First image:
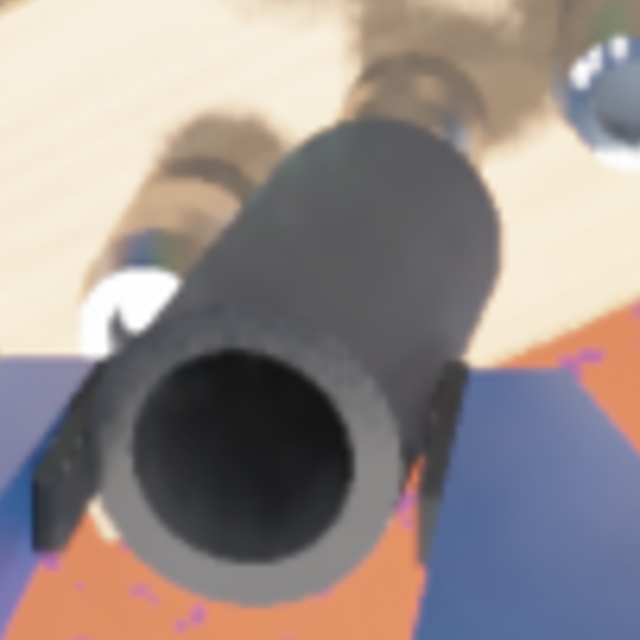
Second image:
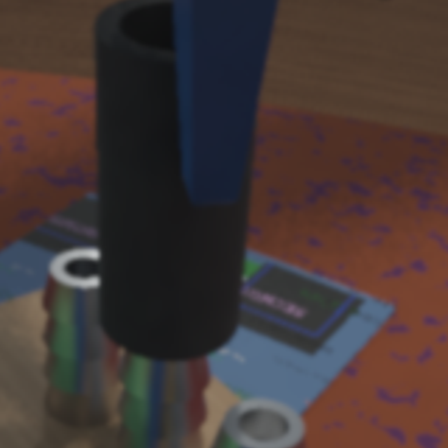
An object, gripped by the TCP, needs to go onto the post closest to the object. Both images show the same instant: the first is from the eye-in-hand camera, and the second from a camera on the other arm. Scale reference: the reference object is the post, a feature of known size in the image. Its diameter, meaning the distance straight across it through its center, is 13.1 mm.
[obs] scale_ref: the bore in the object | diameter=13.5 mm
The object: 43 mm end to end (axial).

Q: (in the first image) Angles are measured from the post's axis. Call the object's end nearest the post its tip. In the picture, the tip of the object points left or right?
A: right
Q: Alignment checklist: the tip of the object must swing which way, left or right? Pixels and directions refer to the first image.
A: left
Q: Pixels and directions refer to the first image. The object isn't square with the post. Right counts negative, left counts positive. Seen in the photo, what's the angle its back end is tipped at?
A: 5.4°
